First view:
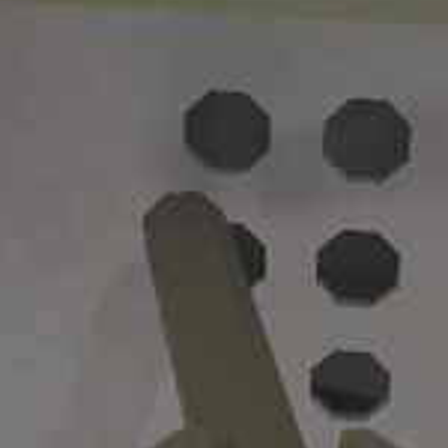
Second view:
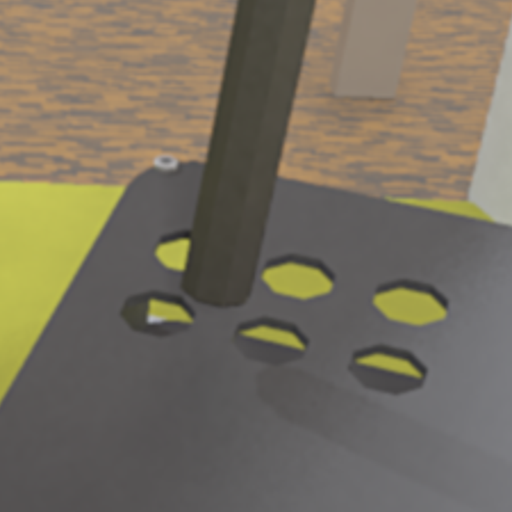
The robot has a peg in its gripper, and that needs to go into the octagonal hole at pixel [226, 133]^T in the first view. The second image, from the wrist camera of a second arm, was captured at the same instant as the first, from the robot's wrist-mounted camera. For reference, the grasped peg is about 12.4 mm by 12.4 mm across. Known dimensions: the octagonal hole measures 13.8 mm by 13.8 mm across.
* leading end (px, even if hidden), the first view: (183, 227)
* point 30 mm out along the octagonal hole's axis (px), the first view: (204, 204)
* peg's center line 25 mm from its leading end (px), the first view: (204, 299)
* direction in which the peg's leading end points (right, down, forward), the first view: [-0.17, -0.50, 0.85]
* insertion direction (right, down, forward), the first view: [0.08, -0.48, 0.87]
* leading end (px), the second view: (214, 293)
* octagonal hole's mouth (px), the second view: (157, 313)
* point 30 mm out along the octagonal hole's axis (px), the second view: (172, 182)
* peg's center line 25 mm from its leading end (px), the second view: (242, 165)
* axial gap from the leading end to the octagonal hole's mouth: 11.8 mm
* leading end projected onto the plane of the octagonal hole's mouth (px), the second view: (207, 343)
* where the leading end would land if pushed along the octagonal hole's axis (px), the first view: (192, 198)

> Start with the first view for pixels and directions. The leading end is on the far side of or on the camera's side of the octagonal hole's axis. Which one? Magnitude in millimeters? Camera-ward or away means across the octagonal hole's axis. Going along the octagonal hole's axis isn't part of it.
12.6 mm to the far side

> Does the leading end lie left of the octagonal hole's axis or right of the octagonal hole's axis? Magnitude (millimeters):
1.9 mm left

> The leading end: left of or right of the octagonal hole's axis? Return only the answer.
left

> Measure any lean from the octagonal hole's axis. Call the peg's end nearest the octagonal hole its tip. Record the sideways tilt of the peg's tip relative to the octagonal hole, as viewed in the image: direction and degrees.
Left, 14°

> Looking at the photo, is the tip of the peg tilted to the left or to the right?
To the left.
